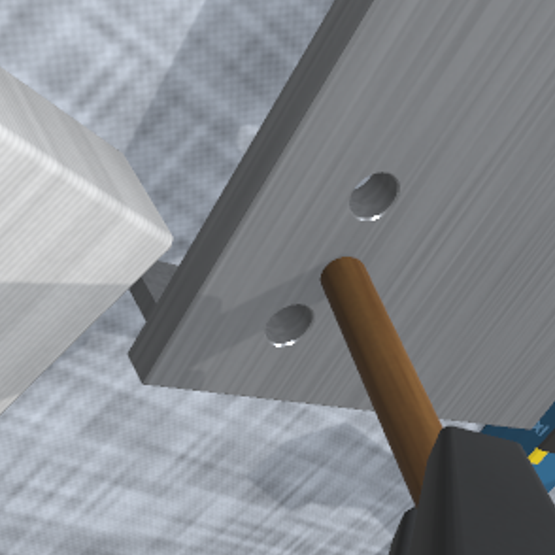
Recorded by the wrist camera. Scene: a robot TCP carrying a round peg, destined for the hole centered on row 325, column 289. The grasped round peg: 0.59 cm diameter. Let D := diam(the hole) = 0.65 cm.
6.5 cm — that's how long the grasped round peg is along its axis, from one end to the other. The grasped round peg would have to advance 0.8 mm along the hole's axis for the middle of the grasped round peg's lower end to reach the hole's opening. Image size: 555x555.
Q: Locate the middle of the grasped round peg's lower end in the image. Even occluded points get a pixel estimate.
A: (343, 276)
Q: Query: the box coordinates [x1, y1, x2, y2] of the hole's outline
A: [266, 305, 312, 344]
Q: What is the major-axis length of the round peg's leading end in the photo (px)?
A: 47
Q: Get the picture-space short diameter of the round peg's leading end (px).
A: 36
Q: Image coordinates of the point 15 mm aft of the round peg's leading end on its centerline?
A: (378, 353)
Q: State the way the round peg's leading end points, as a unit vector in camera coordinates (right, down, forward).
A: [-0.34, -0.65, 0.68]
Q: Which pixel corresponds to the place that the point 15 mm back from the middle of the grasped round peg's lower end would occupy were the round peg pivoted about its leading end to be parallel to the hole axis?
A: (401, 355)
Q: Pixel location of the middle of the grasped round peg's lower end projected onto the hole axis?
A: (292, 329)
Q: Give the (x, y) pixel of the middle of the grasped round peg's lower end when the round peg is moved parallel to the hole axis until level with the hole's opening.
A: (340, 272)
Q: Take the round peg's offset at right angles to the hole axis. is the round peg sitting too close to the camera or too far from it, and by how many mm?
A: too close to the camera, 2.9 mm
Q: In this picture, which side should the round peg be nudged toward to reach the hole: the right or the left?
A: It should be nudged toward the left.
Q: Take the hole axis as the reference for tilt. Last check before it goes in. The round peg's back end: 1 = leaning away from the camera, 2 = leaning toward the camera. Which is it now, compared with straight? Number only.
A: 2
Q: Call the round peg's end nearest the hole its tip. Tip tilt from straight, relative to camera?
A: 9° away from the camera.
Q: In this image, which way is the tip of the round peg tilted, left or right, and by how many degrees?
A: Right, 8 degrees
